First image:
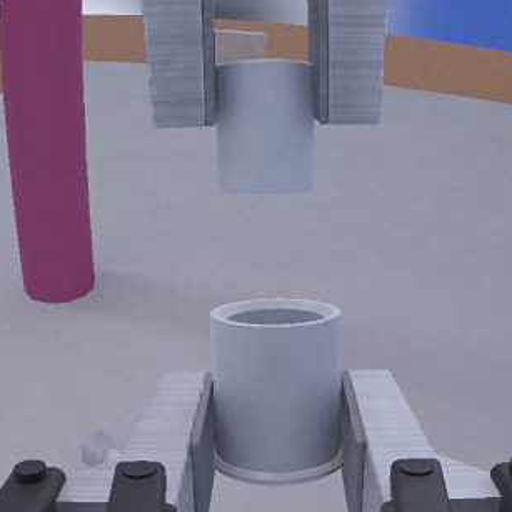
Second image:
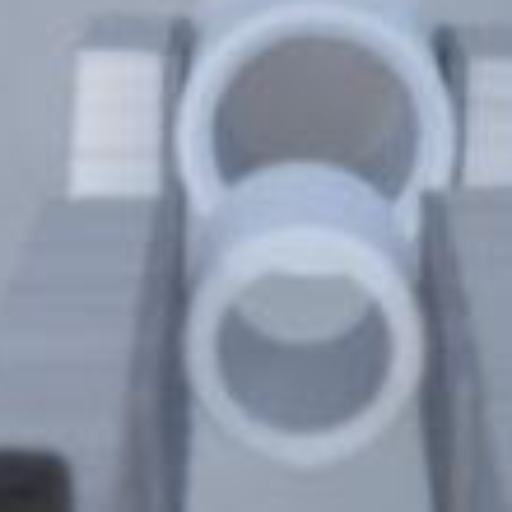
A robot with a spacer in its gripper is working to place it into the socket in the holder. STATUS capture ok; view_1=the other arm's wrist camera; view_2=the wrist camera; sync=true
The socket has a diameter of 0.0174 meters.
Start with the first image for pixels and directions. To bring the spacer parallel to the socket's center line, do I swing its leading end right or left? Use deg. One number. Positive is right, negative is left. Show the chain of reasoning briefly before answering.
Leading end at (266, 191)
20 mm back along its center line: (263, 70)
If it were straight, that would be at (263, 70)
The difference has a component of 0.0 px right
At about 6.21 px/mm, that's 0.0 / 6.21 = 0.0 mm
Its rear end leans asin(0.0 / 20) = 0° that way
Answer: 0

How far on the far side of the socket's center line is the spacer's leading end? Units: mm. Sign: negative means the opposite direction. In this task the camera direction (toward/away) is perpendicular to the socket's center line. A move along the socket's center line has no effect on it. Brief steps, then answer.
Leading end at (266, 191), socket at (275, 311)
Gap along the axis ≈ 21.5 mm
Pushed straight in, it lands at (269, 318)
Its miss has a component of 6.8 px towards the camera
Scale that way ≈ 1.27 px/mm
Offset = 6.8 / 1.27 = 5.4 mm
Answer: -5.4
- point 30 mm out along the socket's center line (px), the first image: (272, 139)
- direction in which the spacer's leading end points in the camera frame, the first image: [0.02, 0.96, 0.28]
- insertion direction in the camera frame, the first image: [0.02, 0.96, 0.28]
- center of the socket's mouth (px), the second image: (315, 140)
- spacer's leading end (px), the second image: (301, 268)
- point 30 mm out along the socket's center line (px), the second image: (321, 223)
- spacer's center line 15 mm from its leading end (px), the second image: (303, 324)
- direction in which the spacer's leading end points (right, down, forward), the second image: [0.01, -0.20, 0.98]
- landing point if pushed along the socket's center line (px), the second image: (300, 203)
